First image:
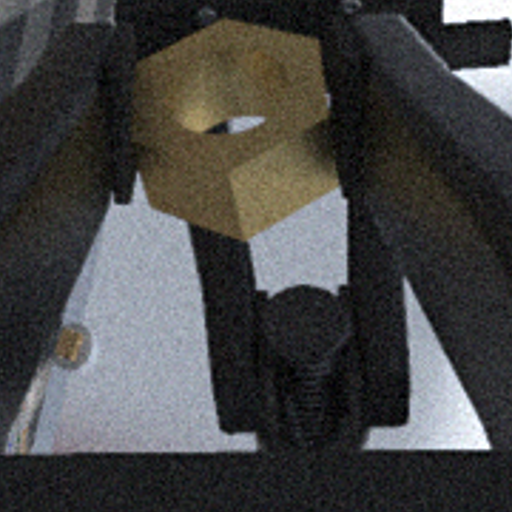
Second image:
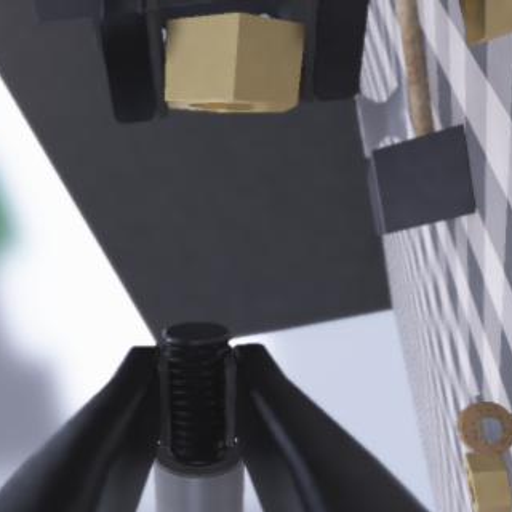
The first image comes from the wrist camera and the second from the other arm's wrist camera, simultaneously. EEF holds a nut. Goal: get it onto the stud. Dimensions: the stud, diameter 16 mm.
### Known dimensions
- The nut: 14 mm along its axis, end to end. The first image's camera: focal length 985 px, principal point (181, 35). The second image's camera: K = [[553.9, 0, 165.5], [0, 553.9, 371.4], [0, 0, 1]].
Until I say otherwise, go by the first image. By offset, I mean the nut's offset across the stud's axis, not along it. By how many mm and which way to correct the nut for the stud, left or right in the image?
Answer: 7.5 mm right
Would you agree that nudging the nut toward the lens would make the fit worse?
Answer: Yes
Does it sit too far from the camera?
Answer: No.
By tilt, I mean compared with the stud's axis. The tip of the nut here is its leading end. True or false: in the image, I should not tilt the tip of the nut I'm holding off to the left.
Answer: False
